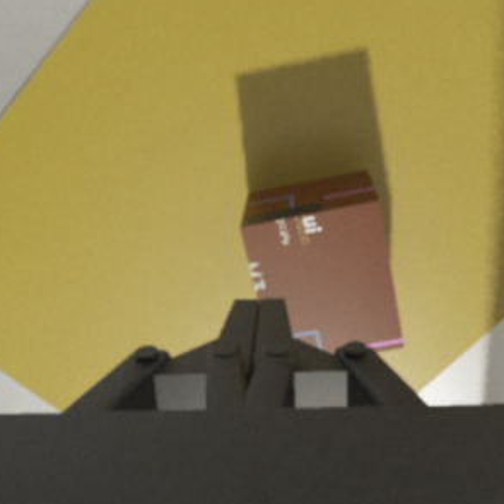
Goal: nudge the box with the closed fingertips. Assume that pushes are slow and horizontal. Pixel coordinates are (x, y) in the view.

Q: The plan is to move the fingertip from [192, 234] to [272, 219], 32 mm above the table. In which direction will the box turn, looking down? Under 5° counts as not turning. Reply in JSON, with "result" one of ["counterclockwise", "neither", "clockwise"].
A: {"result": "clockwise"}
